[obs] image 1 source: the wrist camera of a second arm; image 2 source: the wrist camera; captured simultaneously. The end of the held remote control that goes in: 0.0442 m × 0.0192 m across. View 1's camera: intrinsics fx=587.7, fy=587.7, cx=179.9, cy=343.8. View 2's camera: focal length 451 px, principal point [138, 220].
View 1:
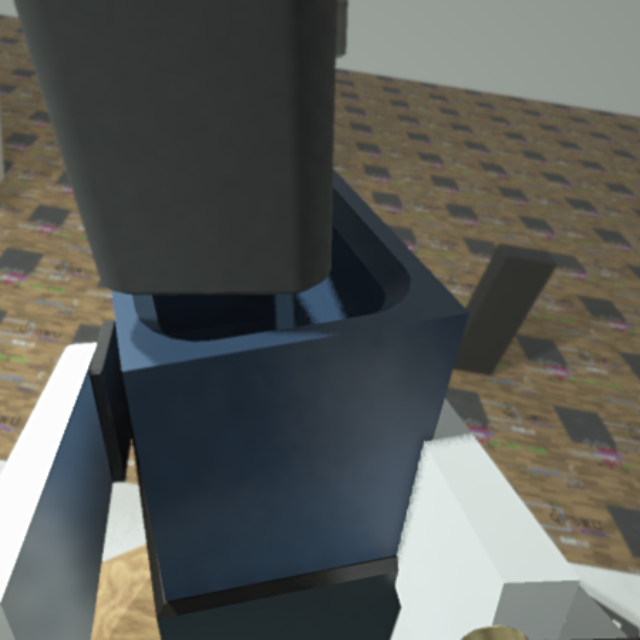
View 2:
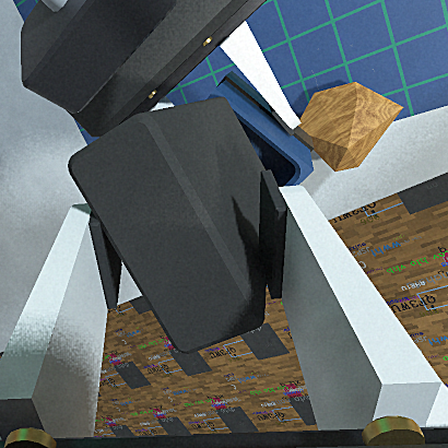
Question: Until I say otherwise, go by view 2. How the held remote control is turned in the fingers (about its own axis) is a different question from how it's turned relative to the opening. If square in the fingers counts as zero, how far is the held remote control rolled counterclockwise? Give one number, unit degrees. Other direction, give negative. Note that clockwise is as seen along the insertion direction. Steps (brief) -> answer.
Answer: Across its leading end, its midline runs from [206, 108] to [252, 192]
Square in the fingers, that would run from [226, 101] to [231, 197]
So it's rolled about 25° counterclockwise
Answer: 25
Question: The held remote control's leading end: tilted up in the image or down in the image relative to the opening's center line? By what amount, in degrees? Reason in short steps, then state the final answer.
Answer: Leading end at [229, 150]
50 mm back along its center line: [214, 171]
If it were straight, that would be at [212, 185]
The difference has a component of 14.6 px up in the image
At about 2.87 px/mm, that's 14.6 / 2.87 = 5.1 mm
Its tail end leans asin(5.1 / 50) = 6° that way, so its leading end points down in the image
Answer: down, 6°
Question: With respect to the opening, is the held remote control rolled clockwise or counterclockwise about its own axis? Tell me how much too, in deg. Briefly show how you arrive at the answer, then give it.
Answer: Across its leading end, its midline runs from [206, 108] to [252, 192]
Matched to the opening, that would run from [193, 120] to [265, 181]
So it's rolled about 20° clockwise
Answer: clockwise, 20°
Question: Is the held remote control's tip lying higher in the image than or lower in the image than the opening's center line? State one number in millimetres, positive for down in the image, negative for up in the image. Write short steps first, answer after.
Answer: Leading end at [229, 150], opening at [240, 155]
Gap along the axis ≈ 6.1 mm
Pushed straight in, it lands at [230, 147]
Its miss has a component of 7.4 px up in the image
Scale that way ≈ 2.21 px/mm
Offset = 7.4 / 2.21 = 3.3 mm
Answer: -3.3
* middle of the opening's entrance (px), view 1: [226, 201]
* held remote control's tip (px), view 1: [238, 171]
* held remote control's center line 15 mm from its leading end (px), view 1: [223, 16]
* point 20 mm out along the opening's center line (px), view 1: [220, 14]
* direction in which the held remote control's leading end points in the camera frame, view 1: [0.15, 0.72, 0.68]
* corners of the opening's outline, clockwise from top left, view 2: [216, 101], [300, 171], [264, 206], [184, 141]
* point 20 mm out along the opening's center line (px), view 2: [236, 167]
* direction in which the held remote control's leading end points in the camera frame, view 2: [0.28, -0.28, 0.92]
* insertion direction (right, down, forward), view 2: [0.29, -0.37, 0.88]
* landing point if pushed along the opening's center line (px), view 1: [238, 222]
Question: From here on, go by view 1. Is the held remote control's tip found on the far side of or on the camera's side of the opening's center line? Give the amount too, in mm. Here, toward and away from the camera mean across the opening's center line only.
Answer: camera's side, 5.6 mm
